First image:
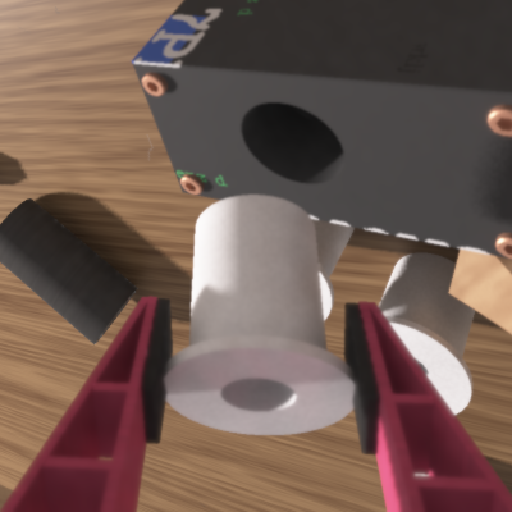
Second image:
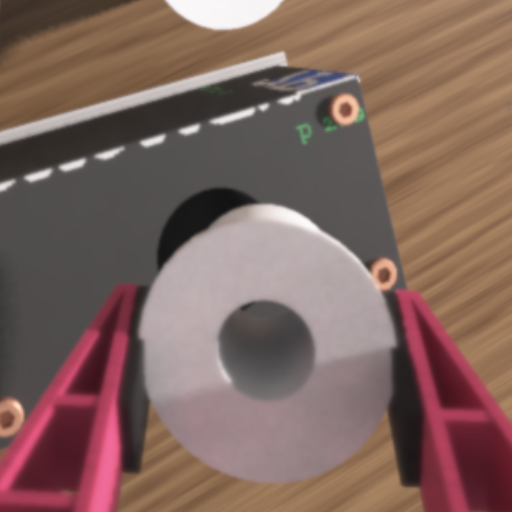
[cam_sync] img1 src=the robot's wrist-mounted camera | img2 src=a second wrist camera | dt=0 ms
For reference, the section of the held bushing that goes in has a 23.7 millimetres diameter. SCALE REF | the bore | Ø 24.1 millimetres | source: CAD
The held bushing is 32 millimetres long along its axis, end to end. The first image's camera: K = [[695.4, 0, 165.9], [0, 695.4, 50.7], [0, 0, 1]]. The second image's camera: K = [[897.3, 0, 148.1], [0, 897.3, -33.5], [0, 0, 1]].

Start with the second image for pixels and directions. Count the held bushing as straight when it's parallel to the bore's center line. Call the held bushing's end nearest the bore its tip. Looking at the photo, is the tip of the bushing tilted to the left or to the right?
To the right.

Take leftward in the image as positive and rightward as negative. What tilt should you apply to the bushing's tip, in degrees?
24°

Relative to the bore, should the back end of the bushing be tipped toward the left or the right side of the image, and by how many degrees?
Toward the right side, 24 degrees

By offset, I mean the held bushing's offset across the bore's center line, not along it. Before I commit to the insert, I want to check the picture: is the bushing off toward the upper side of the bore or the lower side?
It's off toward the upper side in the picture.

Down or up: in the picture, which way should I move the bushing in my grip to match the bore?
down

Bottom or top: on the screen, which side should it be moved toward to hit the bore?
bottom

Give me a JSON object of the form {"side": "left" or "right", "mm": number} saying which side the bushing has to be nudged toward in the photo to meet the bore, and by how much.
{"side": "right", "mm": 1.5}

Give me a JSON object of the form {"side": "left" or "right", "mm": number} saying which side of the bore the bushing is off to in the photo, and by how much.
{"side": "left", "mm": 1.5}
